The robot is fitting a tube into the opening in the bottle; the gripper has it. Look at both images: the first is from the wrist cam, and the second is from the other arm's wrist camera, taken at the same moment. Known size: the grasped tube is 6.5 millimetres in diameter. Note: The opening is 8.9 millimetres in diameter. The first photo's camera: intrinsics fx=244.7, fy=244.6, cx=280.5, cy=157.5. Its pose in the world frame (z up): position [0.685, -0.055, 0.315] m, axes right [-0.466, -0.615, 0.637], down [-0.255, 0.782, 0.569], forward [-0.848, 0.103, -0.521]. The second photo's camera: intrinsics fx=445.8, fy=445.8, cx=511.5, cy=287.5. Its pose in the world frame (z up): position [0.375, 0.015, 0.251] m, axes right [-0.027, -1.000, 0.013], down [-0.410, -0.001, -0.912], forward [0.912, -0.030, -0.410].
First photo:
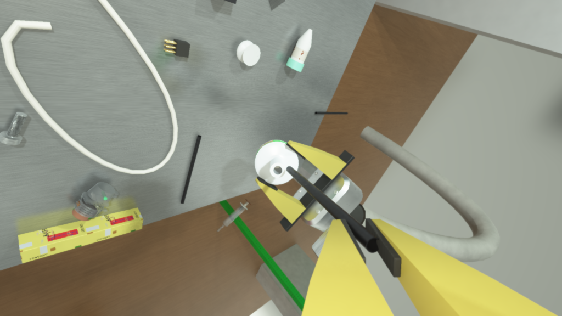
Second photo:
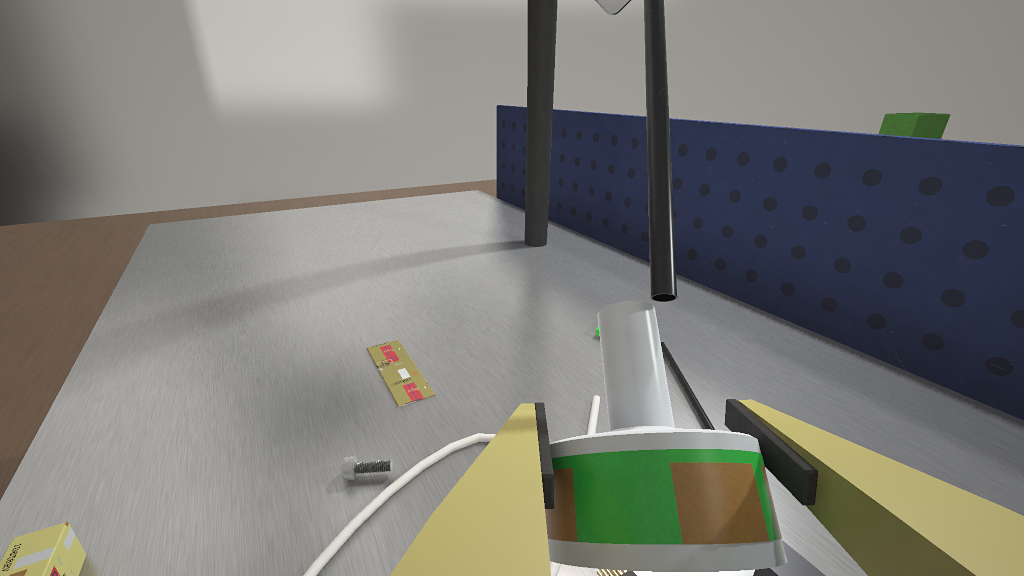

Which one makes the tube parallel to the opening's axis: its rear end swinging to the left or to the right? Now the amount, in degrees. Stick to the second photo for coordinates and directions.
left, 7°

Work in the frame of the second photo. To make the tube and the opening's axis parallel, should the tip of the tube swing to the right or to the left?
right

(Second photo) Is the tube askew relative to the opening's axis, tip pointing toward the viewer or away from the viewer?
away

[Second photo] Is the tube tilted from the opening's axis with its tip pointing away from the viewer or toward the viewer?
away

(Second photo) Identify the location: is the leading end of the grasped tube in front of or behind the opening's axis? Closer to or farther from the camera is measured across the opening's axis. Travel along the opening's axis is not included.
in front
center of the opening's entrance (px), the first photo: (277, 170)
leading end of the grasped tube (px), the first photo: (289, 169)
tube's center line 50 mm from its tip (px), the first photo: (303, 182)
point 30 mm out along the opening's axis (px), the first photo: (279, 178)
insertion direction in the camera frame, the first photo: [-0.05, -0.17, 0.98]
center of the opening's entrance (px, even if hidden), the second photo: (625, 312)
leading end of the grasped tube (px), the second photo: (663, 297)
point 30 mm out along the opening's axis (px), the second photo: (613, 220)
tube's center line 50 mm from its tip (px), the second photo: (658, 137)
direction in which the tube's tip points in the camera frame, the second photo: [-0.08, 0.94, -0.34]
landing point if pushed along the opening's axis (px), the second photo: (664, 300)
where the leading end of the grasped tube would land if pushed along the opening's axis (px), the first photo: (289, 169)
